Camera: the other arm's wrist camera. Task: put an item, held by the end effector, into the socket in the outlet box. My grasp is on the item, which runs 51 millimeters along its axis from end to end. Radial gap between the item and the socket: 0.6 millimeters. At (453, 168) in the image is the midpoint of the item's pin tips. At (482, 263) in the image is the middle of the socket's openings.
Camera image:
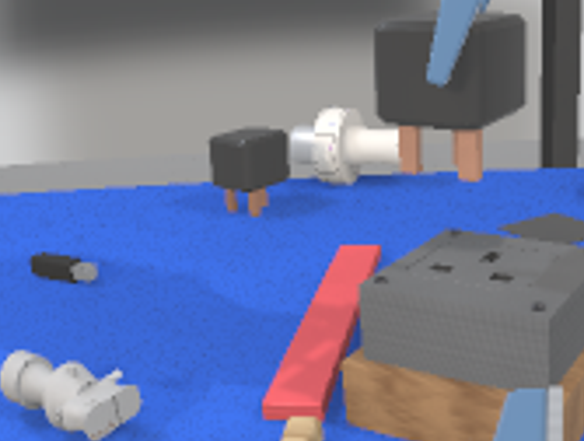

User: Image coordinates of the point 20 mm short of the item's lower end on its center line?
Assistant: (452, 110)

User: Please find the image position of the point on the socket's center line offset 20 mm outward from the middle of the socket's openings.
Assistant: (482, 207)

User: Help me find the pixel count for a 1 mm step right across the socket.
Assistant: 2.9

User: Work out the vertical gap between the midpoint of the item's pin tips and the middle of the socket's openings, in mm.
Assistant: 32.6

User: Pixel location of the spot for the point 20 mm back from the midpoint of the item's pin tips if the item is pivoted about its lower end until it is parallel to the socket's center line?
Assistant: (453, 110)

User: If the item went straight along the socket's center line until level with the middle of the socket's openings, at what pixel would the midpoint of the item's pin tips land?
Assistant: (455, 260)

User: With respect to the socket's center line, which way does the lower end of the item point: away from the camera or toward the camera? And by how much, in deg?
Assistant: 2° away

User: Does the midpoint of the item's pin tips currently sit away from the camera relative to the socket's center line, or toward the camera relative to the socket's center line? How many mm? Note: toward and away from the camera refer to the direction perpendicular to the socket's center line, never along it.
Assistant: Hard to tell from this view: probably between 2.0 mm toward and 13.0 mm away. A closer look or another angle would help.

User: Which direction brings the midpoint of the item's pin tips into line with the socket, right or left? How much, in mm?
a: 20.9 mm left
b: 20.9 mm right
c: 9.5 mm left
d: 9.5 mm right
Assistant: d

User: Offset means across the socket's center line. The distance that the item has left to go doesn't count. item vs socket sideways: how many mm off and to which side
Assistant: 9.5 mm, left
